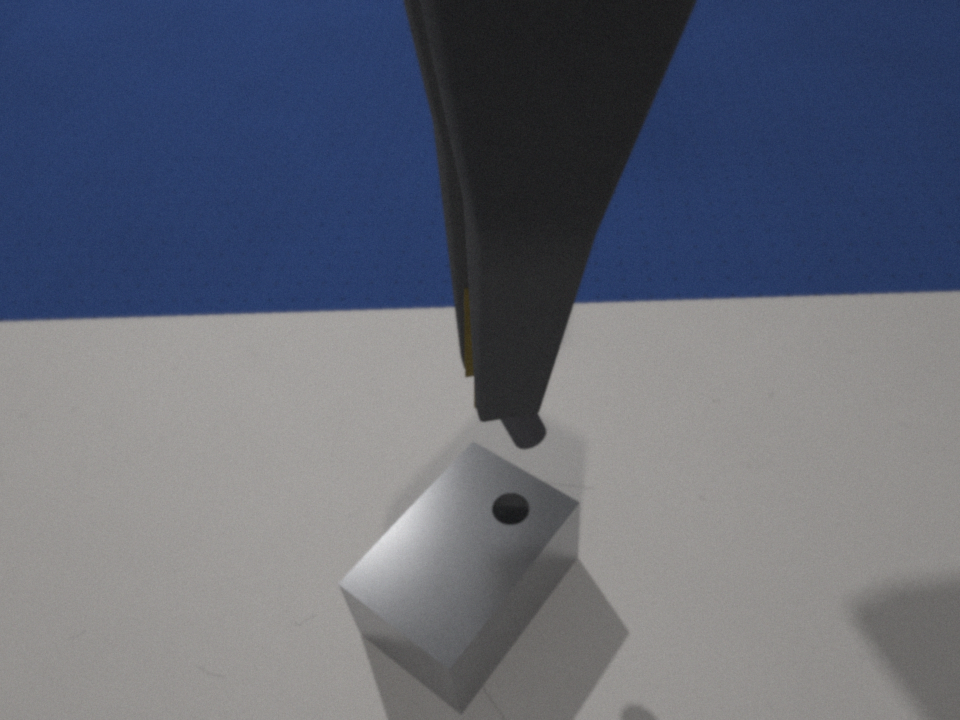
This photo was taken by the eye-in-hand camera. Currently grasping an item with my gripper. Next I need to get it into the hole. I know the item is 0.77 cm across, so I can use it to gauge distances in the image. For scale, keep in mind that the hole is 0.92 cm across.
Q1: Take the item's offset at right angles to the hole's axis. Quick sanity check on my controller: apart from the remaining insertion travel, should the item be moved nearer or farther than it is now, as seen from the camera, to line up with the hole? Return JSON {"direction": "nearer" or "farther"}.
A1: {"direction": "nearer"}

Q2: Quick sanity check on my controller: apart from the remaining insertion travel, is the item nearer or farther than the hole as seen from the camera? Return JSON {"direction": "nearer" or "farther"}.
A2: {"direction": "farther"}

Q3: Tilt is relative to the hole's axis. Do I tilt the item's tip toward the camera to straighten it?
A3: No.

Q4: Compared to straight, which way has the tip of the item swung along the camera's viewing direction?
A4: Toward the camera

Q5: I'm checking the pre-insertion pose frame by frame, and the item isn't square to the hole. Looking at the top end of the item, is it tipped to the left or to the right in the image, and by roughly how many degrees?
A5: To the left, about 20°

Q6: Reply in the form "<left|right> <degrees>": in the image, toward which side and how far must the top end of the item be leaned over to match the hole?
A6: right 20
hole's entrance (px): (510, 508)
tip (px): (530, 435)
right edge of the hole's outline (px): (529, 507)
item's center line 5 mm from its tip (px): (521, 420)
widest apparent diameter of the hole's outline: 38 px
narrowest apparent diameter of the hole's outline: 32 px
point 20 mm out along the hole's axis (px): (506, 458)
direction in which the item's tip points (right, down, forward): [0.42, 0.72, 0.55]
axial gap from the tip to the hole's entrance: 2.60 cm
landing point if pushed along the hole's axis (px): (533, 502)
